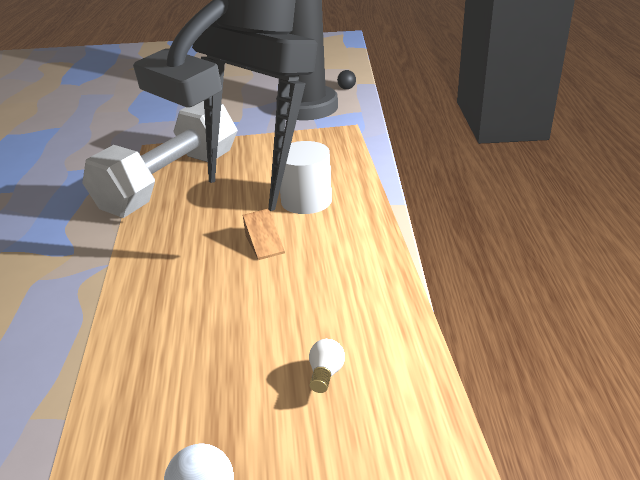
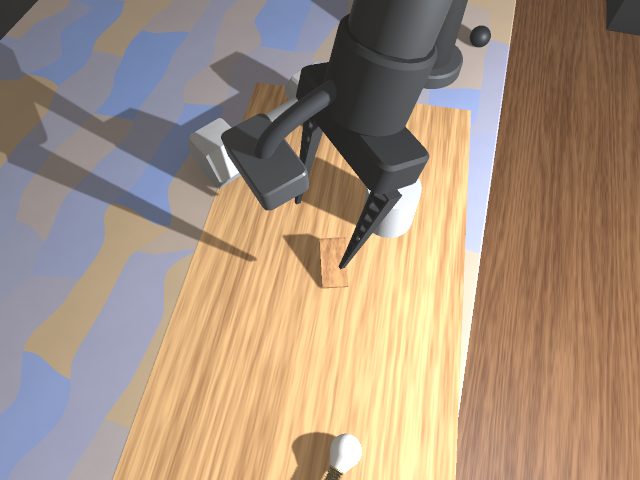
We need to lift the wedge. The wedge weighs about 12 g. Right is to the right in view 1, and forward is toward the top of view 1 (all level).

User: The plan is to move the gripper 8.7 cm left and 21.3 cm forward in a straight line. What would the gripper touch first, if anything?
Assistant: The dumbbell
